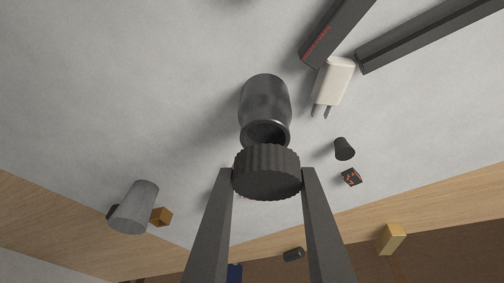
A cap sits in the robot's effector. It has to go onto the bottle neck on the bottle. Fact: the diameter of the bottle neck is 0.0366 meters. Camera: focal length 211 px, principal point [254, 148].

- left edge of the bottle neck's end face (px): [240, 140]
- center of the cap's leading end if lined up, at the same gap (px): [265, 163]
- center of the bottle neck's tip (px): [264, 140]
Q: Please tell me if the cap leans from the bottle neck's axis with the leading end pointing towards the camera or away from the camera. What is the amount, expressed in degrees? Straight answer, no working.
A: towards, 11 degrees
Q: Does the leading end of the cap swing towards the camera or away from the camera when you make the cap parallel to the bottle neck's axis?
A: away
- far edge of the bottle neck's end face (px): [265, 157]
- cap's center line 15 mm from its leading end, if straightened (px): [267, 181]
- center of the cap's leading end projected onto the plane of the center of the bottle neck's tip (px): [266, 140]
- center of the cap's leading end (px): [266, 162]
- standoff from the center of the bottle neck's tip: 22.5 mm
